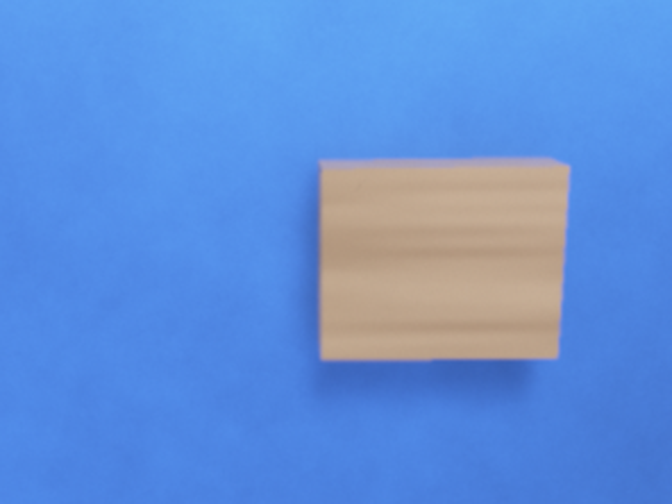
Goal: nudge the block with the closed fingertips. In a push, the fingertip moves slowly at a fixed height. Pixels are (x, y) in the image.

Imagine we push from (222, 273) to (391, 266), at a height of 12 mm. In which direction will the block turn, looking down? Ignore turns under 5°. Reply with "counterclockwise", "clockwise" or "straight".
straight
